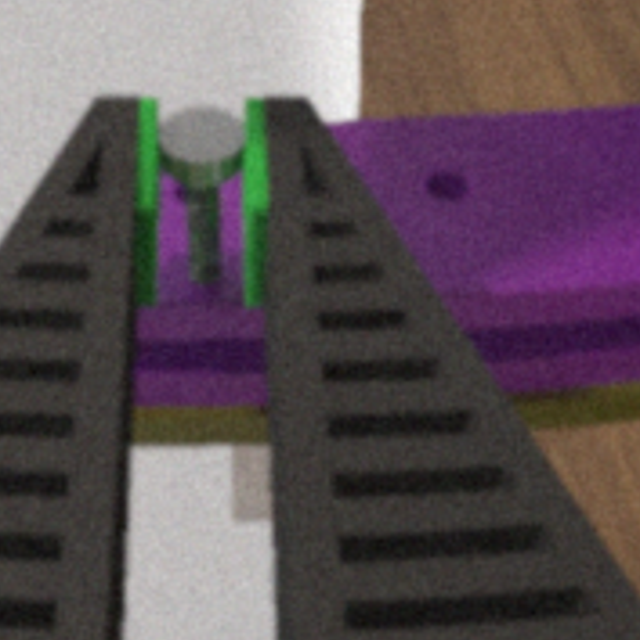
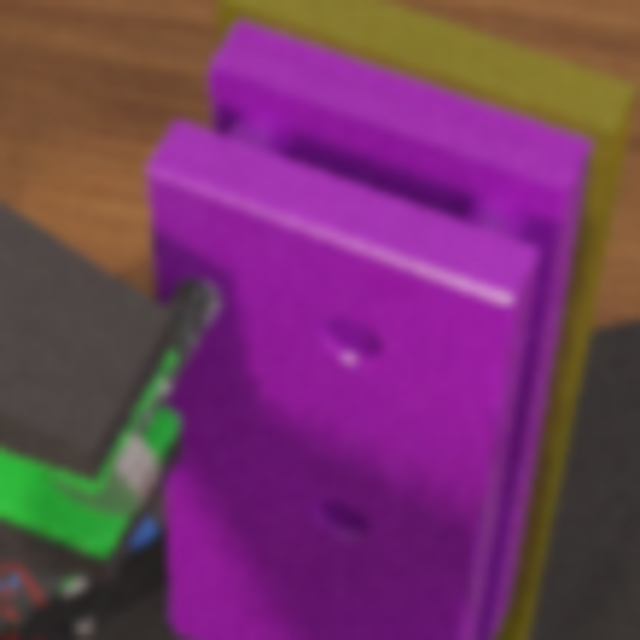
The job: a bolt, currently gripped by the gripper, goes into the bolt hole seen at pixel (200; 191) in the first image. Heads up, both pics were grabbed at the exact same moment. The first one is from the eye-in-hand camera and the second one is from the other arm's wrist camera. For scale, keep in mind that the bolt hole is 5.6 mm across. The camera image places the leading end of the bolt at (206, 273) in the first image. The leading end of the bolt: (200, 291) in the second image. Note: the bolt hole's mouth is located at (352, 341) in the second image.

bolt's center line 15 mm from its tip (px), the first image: (203, 179)
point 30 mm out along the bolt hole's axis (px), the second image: (203, 621)
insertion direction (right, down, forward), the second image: [0.41, -0.68, 0.61]
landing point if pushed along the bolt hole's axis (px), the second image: (201, 290)
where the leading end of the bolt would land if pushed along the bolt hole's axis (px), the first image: (206, 274)
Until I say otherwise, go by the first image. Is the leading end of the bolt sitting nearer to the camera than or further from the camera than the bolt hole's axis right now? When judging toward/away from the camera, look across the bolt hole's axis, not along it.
nearer
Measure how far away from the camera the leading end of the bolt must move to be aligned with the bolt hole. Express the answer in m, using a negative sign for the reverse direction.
0.014
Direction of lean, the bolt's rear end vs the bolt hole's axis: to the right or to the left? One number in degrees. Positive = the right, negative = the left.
0
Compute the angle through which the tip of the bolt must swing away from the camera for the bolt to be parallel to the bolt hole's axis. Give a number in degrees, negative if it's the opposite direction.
0
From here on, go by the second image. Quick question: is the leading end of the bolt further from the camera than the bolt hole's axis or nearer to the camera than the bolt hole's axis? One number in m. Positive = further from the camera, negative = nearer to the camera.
0.005
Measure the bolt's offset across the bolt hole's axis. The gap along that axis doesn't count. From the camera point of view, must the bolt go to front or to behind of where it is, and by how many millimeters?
To front, 5 mm
